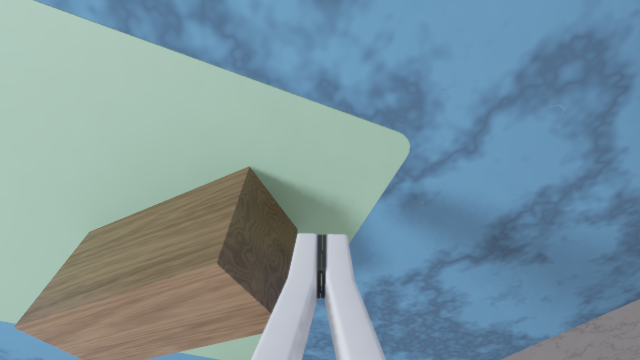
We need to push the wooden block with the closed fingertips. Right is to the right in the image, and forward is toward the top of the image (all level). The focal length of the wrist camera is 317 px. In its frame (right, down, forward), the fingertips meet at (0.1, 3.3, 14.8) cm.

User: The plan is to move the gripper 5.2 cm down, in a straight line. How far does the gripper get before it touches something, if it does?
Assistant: All the way

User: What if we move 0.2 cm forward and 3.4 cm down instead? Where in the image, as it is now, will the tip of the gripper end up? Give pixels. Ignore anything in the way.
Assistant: (323, 197)

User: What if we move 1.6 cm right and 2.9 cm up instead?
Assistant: (361, 308)

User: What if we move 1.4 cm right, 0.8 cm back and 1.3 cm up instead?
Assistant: (352, 283)

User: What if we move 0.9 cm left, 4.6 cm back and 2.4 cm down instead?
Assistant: (308, 266)

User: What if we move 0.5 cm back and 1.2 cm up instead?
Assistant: (321, 278)

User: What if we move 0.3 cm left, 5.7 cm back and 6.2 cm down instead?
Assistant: (319, 232)

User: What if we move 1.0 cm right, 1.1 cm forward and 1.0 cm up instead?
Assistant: (344, 252)

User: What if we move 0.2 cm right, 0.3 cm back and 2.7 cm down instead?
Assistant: (327, 214)
